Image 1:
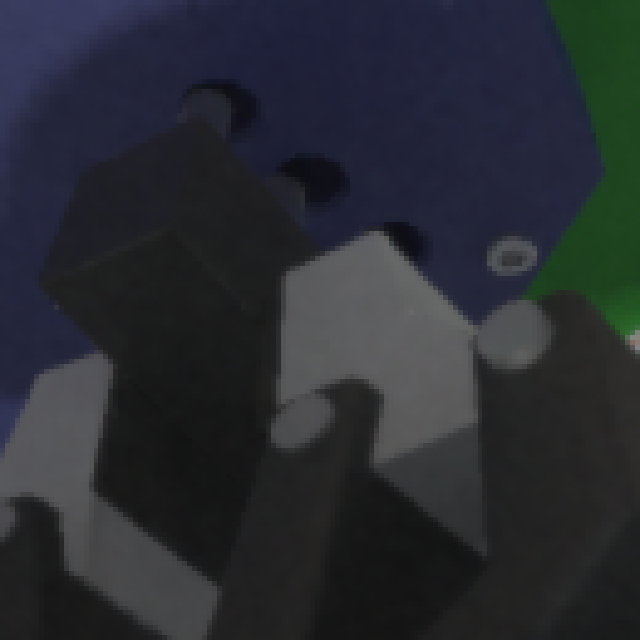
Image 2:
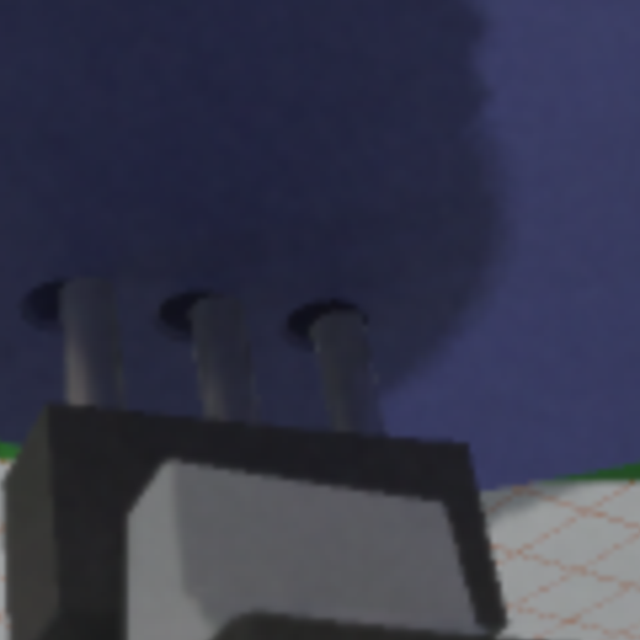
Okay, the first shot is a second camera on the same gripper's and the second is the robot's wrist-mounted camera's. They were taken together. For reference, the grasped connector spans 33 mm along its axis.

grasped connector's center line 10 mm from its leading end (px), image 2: (230, 406)
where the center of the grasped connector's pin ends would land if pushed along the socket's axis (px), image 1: (281, 189)
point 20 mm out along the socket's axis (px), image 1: (299, 310)
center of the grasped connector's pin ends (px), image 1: (281, 194)
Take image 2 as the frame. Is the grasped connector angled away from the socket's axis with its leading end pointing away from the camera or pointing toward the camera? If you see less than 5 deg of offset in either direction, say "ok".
ok
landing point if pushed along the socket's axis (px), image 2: (216, 302)
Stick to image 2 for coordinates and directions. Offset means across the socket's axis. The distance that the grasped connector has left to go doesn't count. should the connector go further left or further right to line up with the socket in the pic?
further left
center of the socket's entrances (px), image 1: (308, 184)
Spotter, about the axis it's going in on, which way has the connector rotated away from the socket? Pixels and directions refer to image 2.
Clockwise
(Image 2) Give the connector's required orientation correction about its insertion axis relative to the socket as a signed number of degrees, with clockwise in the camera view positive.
-9°
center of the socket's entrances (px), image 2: (196, 317)
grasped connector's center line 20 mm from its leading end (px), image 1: (263, 314)
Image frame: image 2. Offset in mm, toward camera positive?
2.0 mm
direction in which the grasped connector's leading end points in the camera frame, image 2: [-0.07, -0.73, 0.68]
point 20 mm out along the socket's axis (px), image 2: (212, 512)
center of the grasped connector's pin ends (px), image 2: (216, 310)
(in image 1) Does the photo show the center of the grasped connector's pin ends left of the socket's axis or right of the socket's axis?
left
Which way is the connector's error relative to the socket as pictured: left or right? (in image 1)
Left
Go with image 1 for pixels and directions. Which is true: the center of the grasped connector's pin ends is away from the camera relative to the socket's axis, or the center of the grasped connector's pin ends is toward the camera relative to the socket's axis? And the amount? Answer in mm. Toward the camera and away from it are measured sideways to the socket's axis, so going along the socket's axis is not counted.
away, 0.9 mm
